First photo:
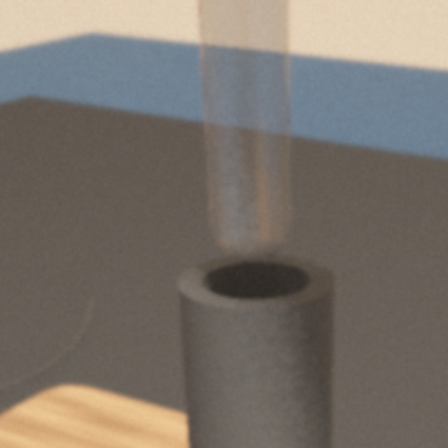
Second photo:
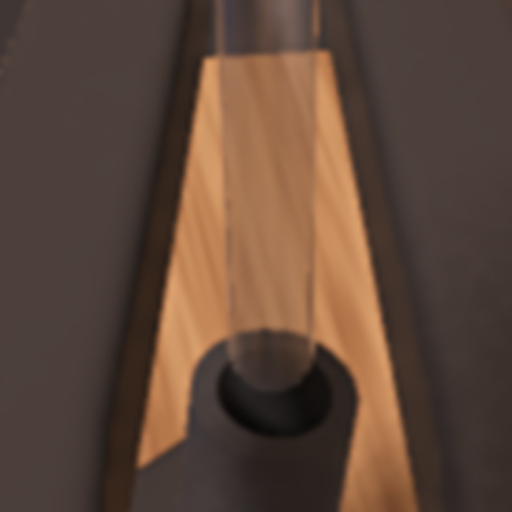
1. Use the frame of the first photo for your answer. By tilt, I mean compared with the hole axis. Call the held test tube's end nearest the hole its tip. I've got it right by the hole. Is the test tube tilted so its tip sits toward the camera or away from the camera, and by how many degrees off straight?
Tip away from the camera, 8.2°
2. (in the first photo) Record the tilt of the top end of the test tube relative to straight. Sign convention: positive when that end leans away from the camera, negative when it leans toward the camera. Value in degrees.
-8.2°
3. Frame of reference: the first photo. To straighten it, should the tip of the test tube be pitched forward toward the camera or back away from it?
The tip should be pitched forward toward the camera.
